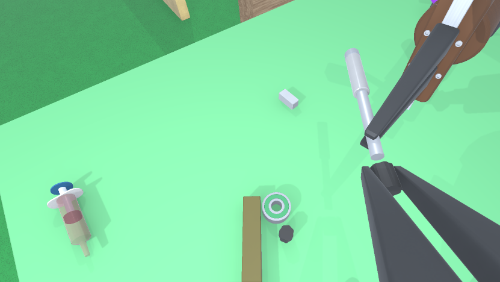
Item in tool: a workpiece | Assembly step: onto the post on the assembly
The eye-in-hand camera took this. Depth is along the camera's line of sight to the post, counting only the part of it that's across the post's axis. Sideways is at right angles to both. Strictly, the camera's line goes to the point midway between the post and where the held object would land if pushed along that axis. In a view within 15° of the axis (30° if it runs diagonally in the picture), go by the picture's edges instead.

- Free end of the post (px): (377, 157)
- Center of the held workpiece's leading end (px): (380, 167)
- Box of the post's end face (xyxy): [370, 153, 384, 160]
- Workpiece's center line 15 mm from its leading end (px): (387, 188)
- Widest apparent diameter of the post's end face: 14 px
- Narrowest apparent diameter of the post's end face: 7 px
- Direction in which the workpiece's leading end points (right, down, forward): [-0.05, -0.78, 0.62]
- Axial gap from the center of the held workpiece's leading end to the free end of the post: 8.9 mm
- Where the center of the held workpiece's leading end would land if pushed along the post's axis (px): (377, 156)
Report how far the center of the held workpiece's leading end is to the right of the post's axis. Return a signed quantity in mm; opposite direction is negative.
-0.1
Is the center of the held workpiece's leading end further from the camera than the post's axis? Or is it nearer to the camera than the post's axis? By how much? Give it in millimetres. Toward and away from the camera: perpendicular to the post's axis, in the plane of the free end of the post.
Nearer, 1.1 mm
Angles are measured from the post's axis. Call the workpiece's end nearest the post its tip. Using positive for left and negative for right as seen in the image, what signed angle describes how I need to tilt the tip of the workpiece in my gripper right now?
-5°
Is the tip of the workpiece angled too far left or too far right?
Too far left
